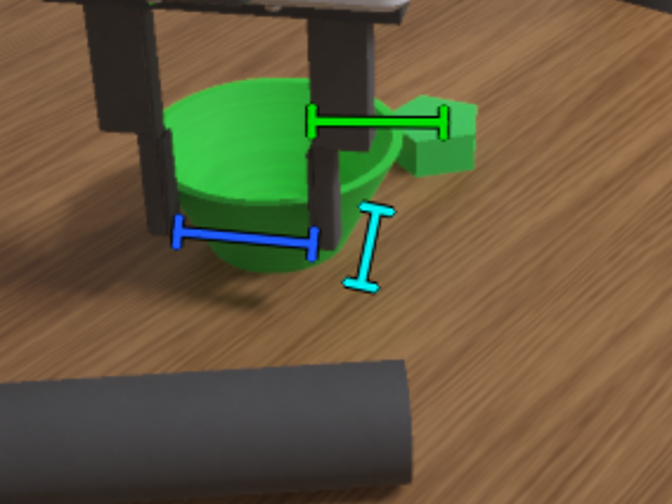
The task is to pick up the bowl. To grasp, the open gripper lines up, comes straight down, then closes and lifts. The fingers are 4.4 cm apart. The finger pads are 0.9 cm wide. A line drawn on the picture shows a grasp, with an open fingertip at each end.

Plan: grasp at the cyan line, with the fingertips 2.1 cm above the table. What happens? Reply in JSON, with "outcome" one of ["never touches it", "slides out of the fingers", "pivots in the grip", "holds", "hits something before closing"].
{"outcome": "hits something before closing"}
